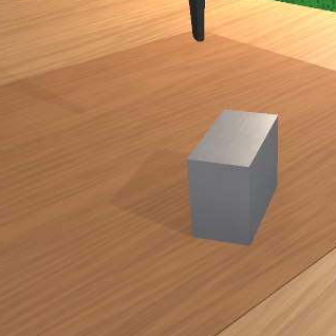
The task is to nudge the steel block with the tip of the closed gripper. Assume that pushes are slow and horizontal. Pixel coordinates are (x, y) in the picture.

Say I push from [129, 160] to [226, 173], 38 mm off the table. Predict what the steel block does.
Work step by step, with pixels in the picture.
In the picture, it goes mostly right.
The center of mass is at [236, 173]. Projected to the push's height, it's at [236, 155].
The push's line passes below the center of mass.
Pushing right, below the center of mass, turns it counterclockwise.
Answer: It slides, and turns counterclockwise by about 30° (seen from above).
